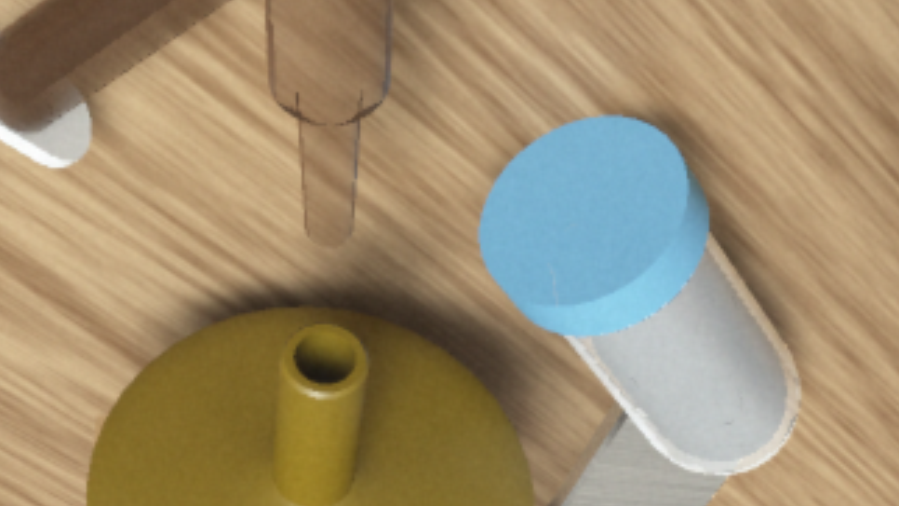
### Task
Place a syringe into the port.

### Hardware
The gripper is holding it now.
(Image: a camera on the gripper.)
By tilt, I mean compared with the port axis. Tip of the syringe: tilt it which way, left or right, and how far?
3° to the left
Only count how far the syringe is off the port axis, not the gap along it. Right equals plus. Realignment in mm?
0.8 mm
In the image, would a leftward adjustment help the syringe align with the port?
No
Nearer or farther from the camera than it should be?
farther
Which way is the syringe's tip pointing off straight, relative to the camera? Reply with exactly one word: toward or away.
away
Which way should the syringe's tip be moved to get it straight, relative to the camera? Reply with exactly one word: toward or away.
toward
